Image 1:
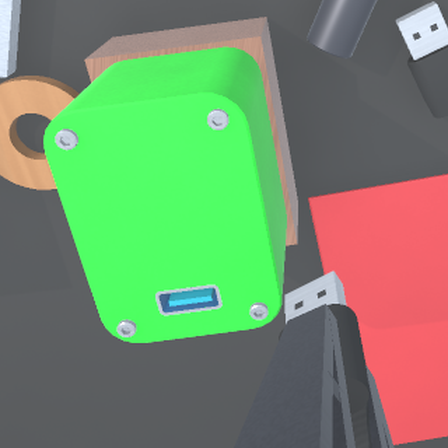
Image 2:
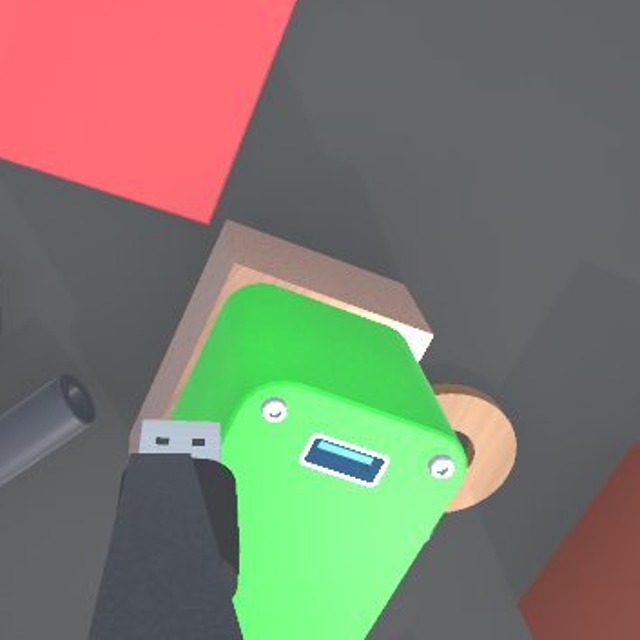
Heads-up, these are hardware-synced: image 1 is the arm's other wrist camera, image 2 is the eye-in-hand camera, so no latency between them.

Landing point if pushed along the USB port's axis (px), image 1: (313, 277)
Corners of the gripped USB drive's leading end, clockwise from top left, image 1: (284, 294), (333, 269), (343, 284), (294, 308)
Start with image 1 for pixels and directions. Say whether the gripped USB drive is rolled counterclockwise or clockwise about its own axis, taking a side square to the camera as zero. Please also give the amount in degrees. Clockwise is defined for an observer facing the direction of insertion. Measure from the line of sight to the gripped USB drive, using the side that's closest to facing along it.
24 degrees counterclockwise
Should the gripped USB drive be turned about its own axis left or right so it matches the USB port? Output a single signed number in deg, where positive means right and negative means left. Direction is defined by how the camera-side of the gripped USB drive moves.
21
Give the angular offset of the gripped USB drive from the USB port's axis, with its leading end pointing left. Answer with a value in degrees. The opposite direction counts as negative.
3
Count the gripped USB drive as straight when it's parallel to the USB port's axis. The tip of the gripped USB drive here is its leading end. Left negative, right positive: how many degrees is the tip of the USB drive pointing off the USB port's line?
-3°
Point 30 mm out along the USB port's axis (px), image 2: (389, 609)
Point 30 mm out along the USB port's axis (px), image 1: (157, 410)
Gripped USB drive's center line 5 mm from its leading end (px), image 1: (315, 304)
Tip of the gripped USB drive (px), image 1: (313, 289)
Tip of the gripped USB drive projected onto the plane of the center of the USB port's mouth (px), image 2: (180, 415)
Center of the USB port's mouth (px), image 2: (344, 460)
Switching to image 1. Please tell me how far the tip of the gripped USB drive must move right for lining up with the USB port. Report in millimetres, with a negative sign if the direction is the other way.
-26.5
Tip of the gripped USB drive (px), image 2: (181, 432)
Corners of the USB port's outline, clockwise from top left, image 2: (316, 436), (385, 460), (372, 483), (302, 460)
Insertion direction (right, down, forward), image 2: [0.00, -0.35, 0.94]
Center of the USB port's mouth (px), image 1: (188, 300)
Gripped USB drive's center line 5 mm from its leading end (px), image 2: (180, 451)
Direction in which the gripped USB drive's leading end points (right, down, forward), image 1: [-0.10, -0.38, 0.92]
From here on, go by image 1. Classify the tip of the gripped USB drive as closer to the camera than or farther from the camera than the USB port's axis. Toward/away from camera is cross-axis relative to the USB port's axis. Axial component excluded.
Closer
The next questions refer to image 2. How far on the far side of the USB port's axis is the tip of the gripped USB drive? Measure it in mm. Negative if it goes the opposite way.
-13.4
